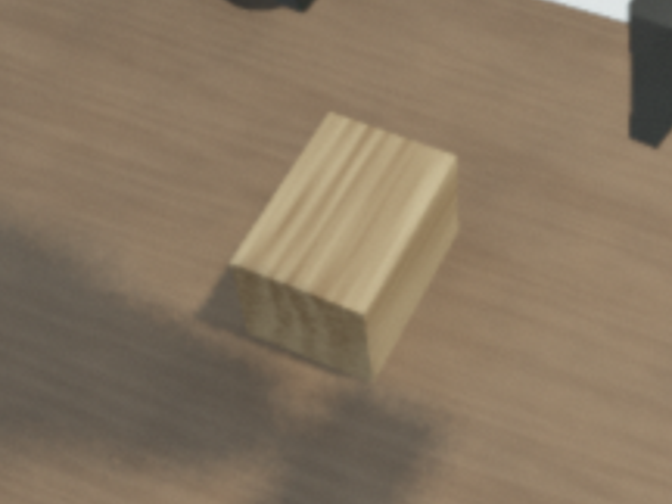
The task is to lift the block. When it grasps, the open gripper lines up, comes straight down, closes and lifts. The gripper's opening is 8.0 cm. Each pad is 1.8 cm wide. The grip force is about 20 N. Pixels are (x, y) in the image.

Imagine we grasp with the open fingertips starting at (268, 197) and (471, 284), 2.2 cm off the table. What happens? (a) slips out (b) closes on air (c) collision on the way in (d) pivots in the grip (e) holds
e
